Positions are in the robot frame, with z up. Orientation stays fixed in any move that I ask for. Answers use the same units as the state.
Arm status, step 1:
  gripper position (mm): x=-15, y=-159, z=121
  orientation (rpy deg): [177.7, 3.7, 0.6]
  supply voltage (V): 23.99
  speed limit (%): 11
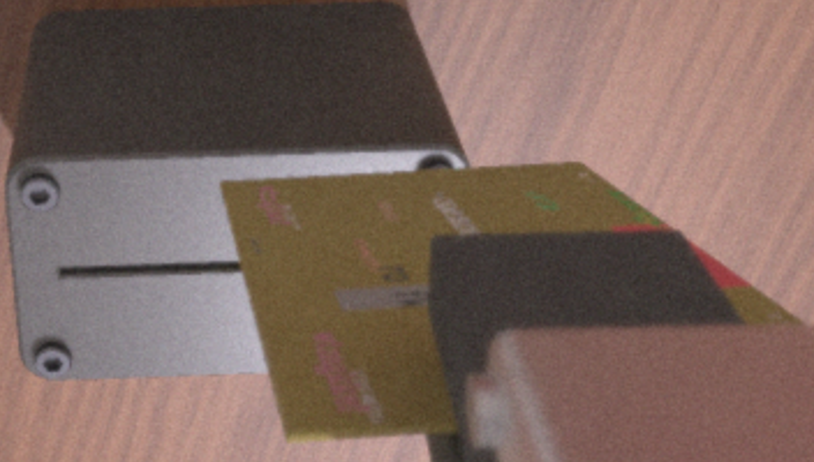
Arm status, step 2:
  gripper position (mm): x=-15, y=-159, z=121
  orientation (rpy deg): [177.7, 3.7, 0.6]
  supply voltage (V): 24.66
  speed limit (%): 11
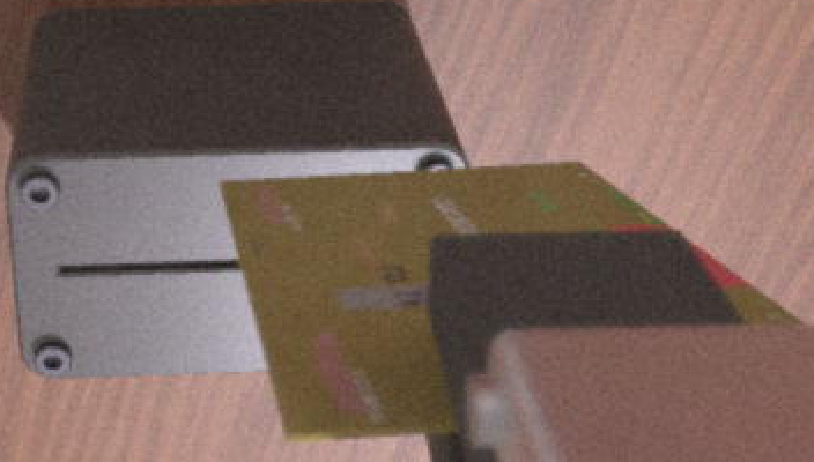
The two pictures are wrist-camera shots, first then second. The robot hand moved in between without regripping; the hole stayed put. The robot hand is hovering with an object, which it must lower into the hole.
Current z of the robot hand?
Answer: 121 mm
